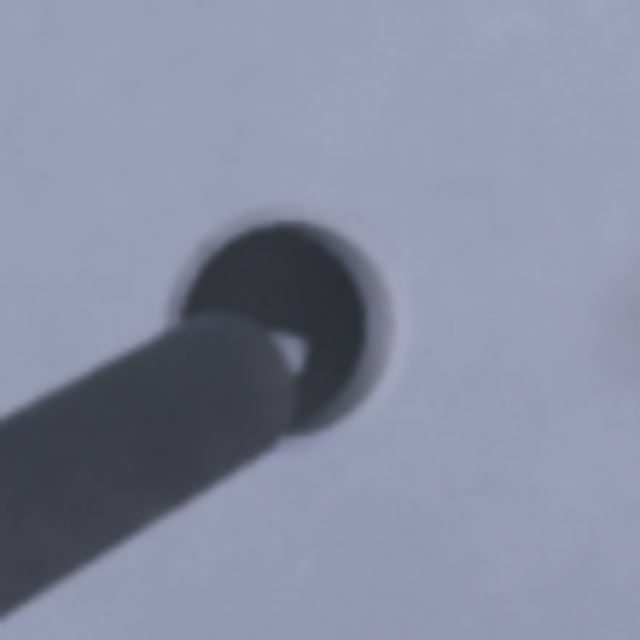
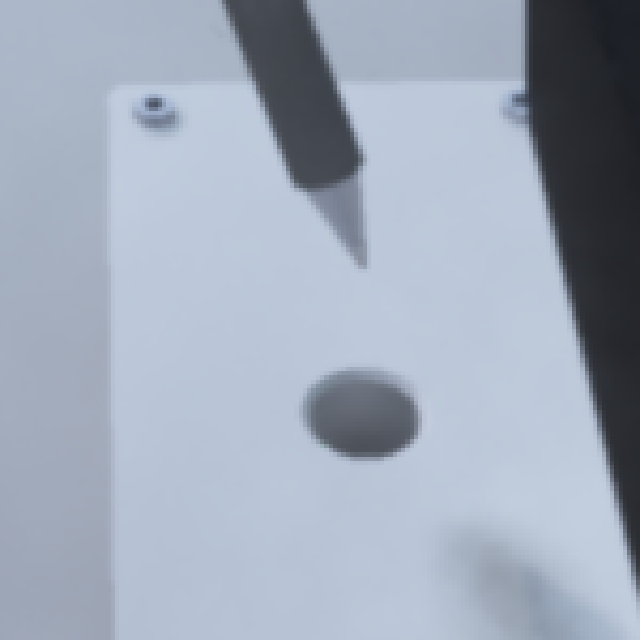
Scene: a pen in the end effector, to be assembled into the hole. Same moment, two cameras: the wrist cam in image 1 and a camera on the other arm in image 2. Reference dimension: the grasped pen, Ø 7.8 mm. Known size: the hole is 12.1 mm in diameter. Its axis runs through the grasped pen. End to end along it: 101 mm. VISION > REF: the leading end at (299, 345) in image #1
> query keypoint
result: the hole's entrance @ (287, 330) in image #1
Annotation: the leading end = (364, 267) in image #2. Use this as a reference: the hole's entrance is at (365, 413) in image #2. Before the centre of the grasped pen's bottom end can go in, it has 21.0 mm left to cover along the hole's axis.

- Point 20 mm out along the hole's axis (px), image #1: (311, 330)
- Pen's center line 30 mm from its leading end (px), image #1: (80, 471)
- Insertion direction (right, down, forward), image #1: [0.09, -0.19, 0.98]
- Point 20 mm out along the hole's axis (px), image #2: (373, 275)
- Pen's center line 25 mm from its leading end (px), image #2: (284, 55)
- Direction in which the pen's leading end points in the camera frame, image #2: [0.31, 0.84, 0.44]
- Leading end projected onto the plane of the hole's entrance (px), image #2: (356, 411)
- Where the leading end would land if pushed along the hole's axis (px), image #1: (275, 344)
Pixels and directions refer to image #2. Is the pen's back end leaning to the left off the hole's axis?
Yes
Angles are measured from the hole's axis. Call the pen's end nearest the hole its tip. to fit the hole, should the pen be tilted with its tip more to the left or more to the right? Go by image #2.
left
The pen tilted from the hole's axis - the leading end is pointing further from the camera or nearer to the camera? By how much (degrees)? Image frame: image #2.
Nearer, 14.0°
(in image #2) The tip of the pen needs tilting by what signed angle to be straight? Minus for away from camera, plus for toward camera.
-14.0°
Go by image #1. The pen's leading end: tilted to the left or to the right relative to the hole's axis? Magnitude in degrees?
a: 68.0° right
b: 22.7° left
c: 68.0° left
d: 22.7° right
d
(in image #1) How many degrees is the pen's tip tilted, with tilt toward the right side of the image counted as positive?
22.7°
